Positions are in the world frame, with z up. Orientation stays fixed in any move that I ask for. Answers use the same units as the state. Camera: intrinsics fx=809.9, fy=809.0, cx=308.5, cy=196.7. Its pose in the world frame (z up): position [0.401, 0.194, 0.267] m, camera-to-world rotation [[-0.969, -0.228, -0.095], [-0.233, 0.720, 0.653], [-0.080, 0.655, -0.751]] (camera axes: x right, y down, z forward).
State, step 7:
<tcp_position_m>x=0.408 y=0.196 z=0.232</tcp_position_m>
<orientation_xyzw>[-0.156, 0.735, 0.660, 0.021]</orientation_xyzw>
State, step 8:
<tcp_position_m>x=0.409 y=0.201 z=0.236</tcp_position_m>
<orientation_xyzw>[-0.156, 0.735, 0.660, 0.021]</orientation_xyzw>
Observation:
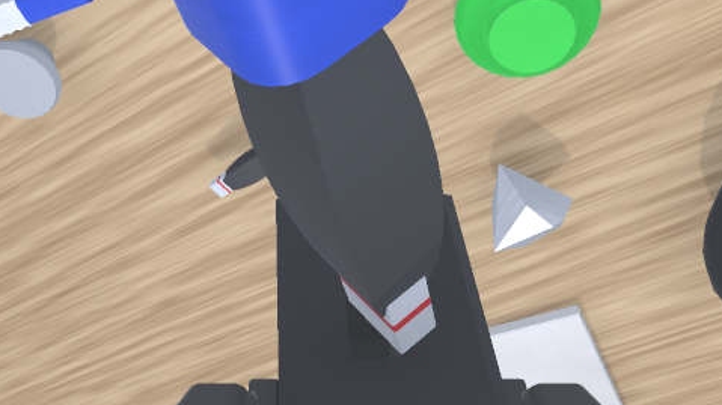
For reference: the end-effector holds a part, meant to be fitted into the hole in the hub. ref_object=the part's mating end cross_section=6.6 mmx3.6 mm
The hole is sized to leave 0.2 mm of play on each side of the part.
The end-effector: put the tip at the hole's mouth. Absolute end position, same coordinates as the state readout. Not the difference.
x=0.410 y=0.204 z=0.235

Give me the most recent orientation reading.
[-0.156, 0.735, 0.660, 0.021]
